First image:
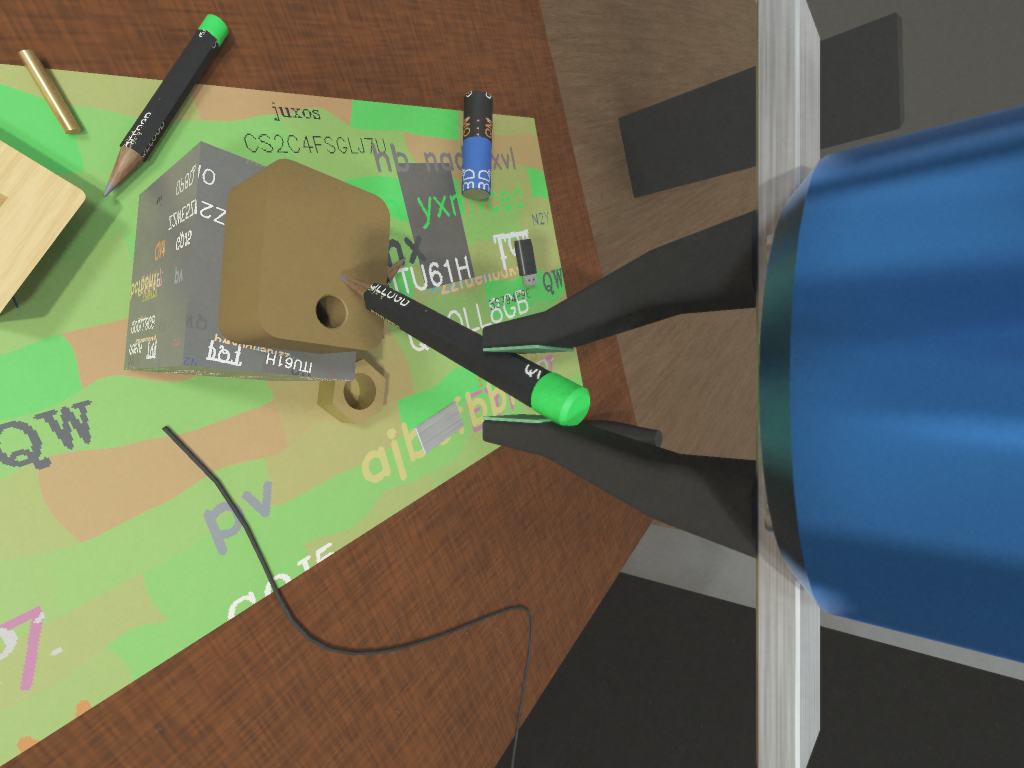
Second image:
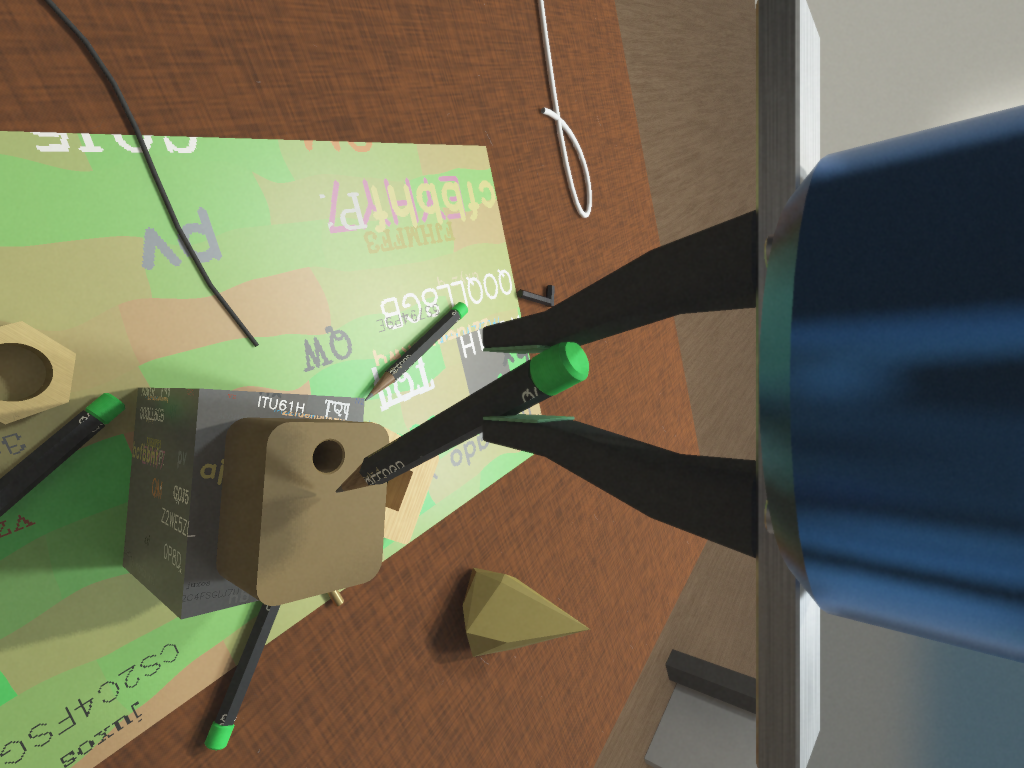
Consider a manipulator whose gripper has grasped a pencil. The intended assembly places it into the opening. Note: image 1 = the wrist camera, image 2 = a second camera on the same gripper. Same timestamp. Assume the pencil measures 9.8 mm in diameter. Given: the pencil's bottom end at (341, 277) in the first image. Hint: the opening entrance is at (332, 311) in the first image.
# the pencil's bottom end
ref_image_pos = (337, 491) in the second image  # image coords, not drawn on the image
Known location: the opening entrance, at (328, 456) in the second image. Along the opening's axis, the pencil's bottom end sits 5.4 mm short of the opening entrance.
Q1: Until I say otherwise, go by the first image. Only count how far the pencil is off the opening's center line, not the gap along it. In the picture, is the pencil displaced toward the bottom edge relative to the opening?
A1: No

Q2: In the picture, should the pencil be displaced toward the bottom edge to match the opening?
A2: Yes

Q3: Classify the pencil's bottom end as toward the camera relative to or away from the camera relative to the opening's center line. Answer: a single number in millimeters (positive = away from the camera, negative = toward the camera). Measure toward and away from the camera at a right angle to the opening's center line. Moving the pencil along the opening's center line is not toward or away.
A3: 4

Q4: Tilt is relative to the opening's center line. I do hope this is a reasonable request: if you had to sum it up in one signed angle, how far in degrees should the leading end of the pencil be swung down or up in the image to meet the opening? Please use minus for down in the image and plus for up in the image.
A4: -22°

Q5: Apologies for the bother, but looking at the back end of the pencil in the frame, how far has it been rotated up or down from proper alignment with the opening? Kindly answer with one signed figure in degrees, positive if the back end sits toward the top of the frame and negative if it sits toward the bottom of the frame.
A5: -22°

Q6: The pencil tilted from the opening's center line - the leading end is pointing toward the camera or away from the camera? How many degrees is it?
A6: Away, 8 deg

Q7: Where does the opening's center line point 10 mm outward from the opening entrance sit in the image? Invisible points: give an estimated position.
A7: (348, 308)

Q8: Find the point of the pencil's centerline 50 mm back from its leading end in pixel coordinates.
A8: (429, 326)

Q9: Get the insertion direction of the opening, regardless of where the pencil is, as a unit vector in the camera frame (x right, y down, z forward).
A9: [-0.76, 0.00, 0.65]

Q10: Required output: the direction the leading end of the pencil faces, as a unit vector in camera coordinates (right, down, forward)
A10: [-0.69, -0.40, 0.60]

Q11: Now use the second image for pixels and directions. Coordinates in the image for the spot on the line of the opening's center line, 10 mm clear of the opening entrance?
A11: (344, 459)

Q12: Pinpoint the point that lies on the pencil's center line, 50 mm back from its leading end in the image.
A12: (426, 441)

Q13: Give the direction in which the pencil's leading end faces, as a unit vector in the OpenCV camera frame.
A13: [-0.70, 0.40, 0.59]

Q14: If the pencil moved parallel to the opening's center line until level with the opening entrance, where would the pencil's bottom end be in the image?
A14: (328, 489)

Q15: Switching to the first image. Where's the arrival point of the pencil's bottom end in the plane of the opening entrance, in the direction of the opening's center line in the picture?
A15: (332, 279)

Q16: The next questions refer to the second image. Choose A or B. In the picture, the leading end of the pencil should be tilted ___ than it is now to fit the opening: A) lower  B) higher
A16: B

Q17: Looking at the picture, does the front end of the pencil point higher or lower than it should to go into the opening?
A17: lower
